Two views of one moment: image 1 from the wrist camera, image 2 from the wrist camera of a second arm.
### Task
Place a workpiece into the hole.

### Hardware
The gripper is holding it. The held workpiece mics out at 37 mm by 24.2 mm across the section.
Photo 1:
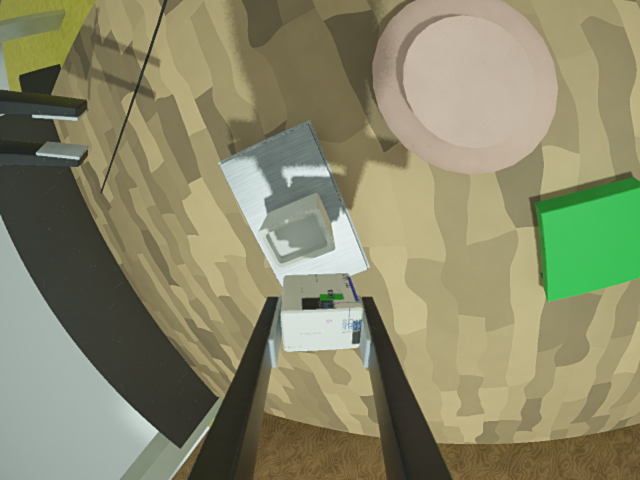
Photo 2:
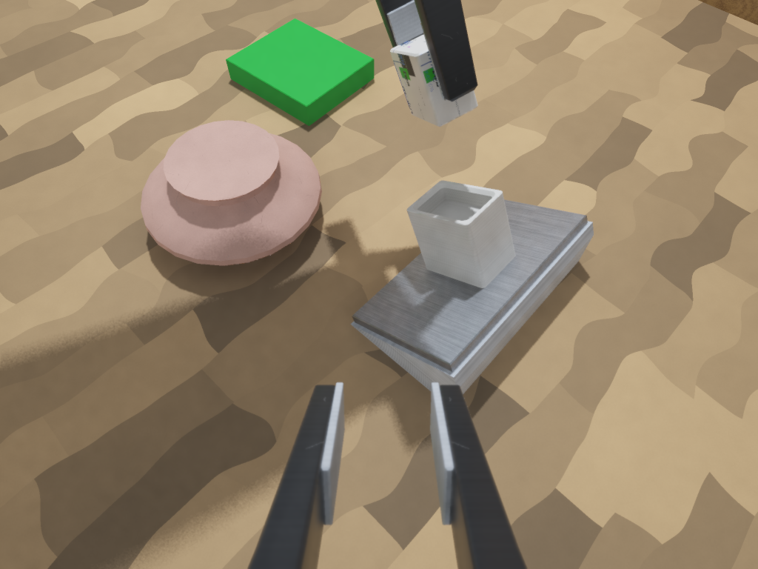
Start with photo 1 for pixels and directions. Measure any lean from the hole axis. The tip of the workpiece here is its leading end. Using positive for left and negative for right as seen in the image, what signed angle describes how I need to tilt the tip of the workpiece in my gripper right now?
-3°

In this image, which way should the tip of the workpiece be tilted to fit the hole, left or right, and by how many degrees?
Right, 3 degrees

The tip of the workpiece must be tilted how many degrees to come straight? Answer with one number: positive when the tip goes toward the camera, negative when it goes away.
+2°

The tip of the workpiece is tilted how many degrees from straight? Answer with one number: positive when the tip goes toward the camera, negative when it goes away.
-2°

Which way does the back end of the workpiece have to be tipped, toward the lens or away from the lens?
Away from the lens

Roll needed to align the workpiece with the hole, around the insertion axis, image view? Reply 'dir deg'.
ccw 23

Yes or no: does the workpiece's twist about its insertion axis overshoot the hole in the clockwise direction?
Yes

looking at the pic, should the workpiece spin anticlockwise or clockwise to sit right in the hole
anticlockwise

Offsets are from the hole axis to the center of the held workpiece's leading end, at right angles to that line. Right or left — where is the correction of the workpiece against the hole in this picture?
Left

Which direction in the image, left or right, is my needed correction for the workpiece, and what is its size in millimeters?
Left, 14.5 mm

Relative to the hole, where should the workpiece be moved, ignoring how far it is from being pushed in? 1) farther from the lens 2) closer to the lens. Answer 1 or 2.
2

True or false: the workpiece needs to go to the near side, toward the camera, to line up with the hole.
True

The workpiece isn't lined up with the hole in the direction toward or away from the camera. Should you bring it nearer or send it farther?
Nearer
